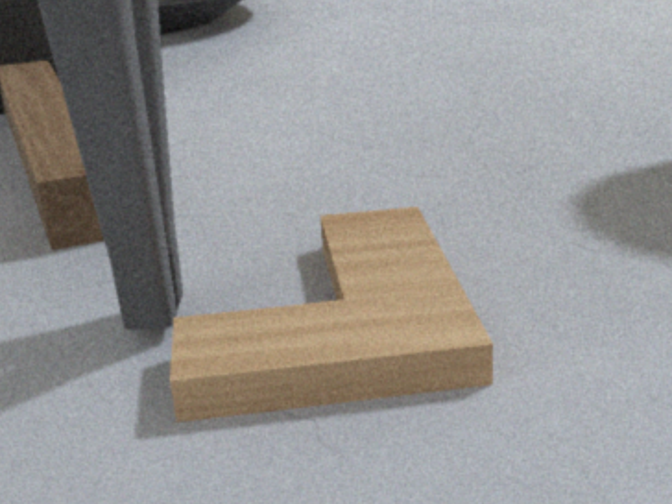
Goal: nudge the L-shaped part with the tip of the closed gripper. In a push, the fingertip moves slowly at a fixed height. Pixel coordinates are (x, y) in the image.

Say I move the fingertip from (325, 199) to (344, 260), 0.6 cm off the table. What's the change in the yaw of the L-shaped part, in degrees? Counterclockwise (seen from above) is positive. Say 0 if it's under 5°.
0
